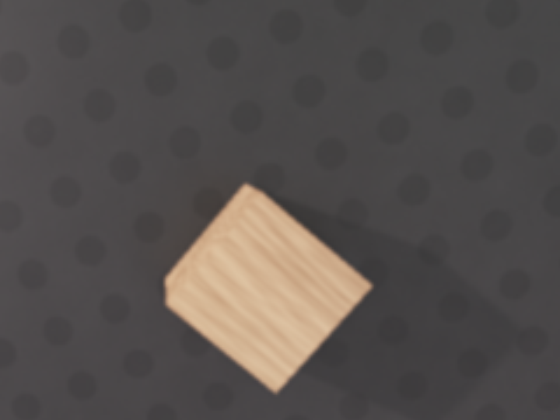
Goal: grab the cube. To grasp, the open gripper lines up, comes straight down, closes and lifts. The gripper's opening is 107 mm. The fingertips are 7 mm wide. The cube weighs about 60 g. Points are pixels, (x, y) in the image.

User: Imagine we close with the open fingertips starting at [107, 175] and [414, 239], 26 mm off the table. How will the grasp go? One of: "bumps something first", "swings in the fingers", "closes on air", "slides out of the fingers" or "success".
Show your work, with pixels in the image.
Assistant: Way in: clear.
The fingers overlap it by 21 mm from their tips.
They meet a corner or a slope.
That's too steep for friction to hold.
Answer: slides out of the fingers
